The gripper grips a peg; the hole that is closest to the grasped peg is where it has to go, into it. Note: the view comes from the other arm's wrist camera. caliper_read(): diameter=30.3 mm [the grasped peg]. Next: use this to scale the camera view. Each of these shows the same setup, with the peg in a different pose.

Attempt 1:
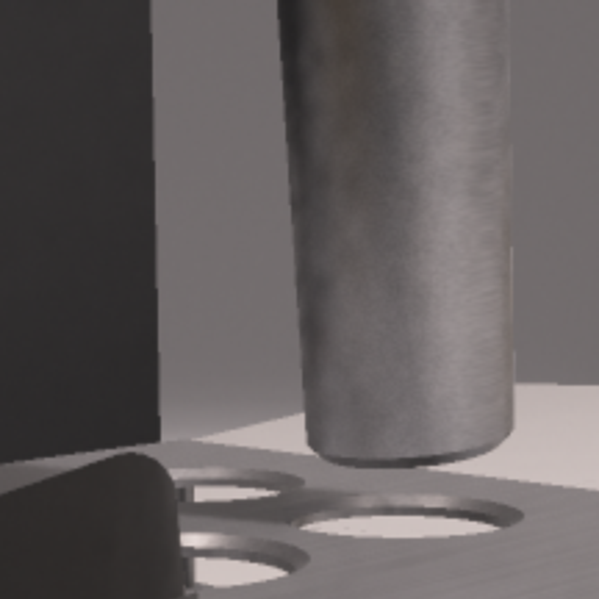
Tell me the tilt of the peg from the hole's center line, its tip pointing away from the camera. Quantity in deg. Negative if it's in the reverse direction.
5
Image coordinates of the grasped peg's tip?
[409, 447]
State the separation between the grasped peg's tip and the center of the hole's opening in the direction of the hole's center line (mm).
10.4 mm

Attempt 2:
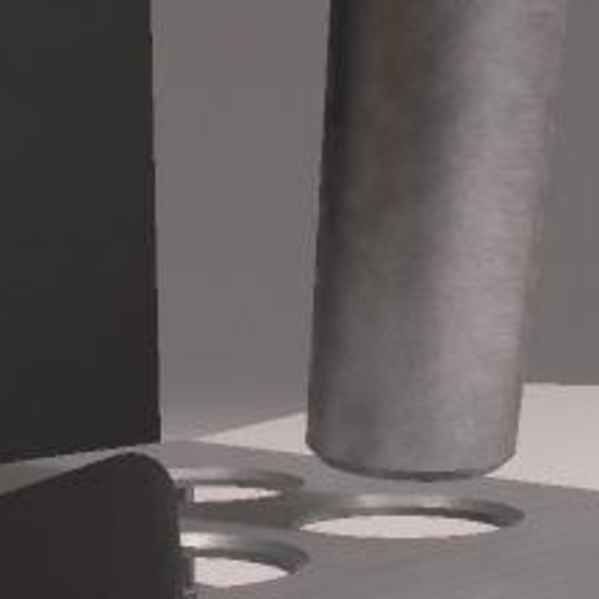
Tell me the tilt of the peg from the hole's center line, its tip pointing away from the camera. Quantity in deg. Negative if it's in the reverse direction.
6
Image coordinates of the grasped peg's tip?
[408, 458]
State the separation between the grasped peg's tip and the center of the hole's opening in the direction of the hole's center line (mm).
9.2 mm

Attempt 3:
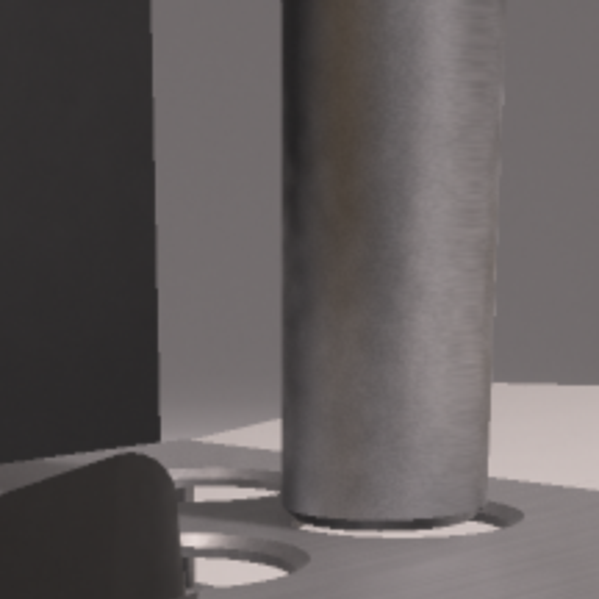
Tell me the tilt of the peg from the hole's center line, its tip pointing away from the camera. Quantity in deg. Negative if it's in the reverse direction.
0
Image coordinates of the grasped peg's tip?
[383, 515]
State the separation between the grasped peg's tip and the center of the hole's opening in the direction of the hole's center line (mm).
0.3 mm

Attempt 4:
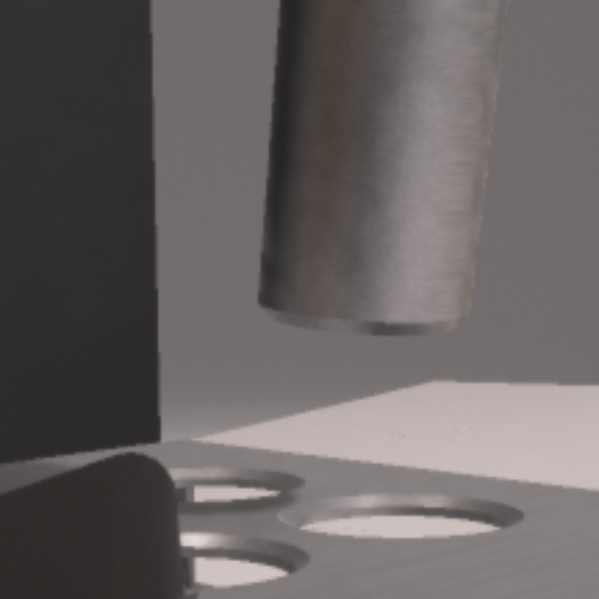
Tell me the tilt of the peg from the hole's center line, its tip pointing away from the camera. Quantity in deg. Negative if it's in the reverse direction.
4
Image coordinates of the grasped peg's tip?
[360, 321]
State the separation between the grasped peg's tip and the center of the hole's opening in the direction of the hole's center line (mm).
28.4 mm
